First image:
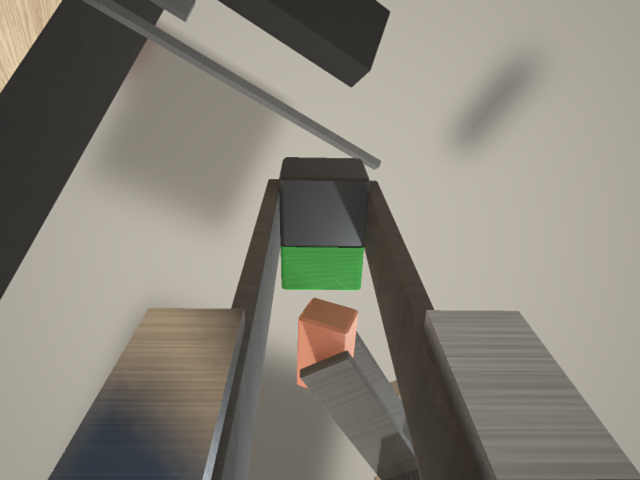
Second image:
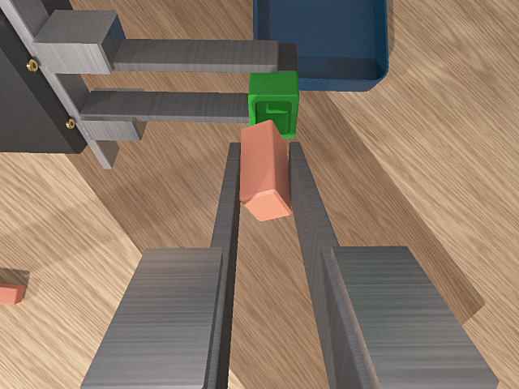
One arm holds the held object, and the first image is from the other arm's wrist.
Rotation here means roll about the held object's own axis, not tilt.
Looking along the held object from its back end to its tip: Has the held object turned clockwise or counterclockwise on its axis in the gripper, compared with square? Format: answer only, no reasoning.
counterclockwise

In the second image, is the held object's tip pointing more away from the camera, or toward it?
away
